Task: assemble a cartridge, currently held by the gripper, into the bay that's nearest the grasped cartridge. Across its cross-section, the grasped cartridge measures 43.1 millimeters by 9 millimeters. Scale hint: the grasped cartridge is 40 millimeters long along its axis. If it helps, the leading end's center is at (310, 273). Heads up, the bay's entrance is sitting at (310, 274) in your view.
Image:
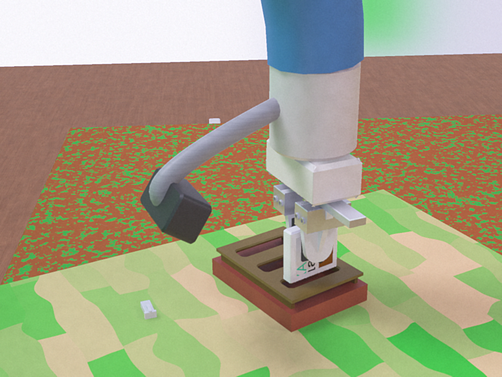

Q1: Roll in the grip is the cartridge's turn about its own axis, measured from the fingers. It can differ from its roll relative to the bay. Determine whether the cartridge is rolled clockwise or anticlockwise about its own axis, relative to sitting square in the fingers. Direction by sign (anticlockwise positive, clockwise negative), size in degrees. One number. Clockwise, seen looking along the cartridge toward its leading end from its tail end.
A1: 10
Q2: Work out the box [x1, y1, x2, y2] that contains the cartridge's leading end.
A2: [285, 263, 334, 283]
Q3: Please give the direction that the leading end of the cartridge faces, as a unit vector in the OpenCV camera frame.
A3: [0.01, 0.92, 0.40]
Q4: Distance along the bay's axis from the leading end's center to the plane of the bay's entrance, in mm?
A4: 1 mm
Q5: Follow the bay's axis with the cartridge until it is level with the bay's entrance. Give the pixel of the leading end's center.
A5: (310, 275)
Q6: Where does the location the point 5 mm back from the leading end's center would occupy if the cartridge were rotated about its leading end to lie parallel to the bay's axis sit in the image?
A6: (310, 267)
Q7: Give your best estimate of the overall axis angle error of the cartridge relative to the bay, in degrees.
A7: 0°
